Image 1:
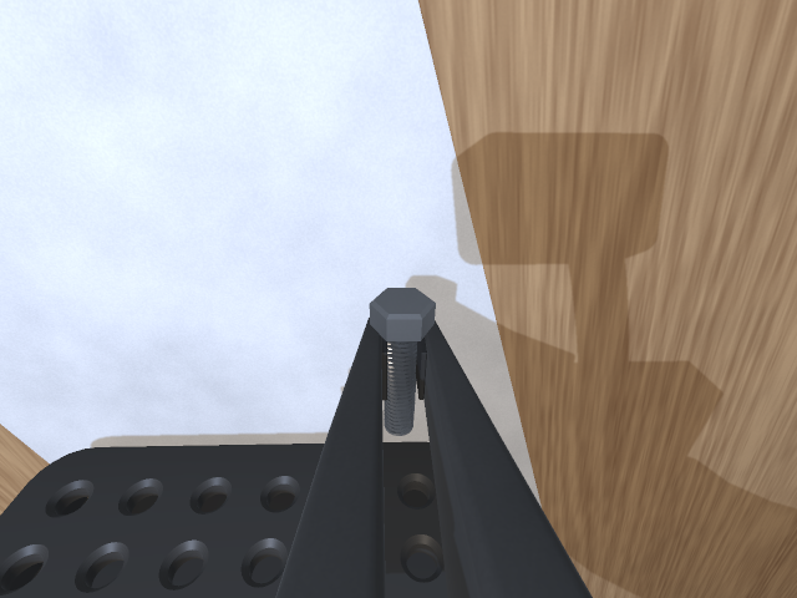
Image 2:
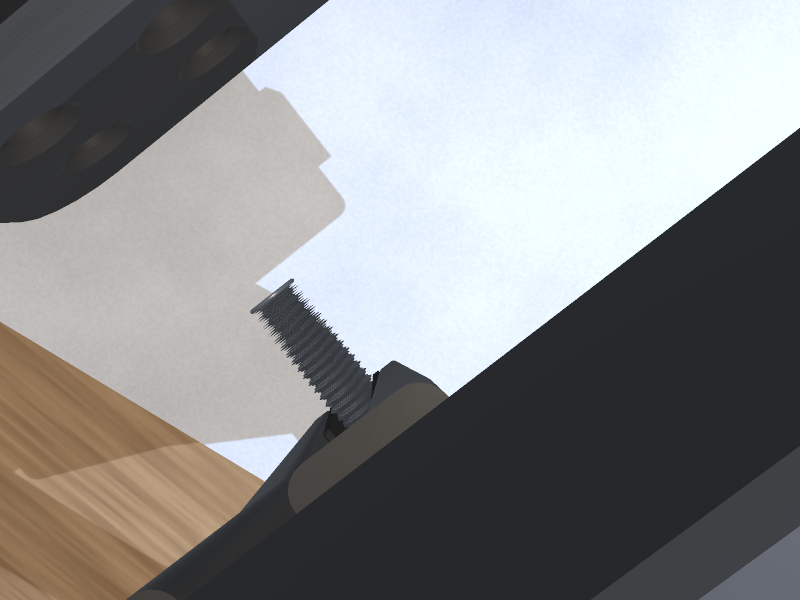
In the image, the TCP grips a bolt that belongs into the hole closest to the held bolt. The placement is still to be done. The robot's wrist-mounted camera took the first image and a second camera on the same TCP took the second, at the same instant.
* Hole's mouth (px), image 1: (416, 490)
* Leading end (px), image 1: (398, 424)
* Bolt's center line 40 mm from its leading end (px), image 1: (402, 325)
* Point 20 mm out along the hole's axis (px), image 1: (418, 456)
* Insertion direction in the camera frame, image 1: [-0.01, 0.87, 0.50]
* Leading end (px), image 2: (270, 294)
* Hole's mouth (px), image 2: (98, 147)
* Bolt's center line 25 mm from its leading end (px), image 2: (359, 403)
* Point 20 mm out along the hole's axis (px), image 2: (172, 238)
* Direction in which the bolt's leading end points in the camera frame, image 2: [-0.61, -0.78, -0.11]
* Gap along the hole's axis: 38.2 mm
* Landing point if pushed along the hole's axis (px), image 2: (129, 118)
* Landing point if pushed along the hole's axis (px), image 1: (396, 494)
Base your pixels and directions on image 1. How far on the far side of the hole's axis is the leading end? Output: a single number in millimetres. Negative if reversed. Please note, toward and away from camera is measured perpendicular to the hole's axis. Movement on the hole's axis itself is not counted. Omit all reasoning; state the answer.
-2.4
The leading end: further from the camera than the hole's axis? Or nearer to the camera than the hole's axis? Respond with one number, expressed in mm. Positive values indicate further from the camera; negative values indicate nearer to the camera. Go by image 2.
-3.1
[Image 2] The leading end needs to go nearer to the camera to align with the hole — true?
No
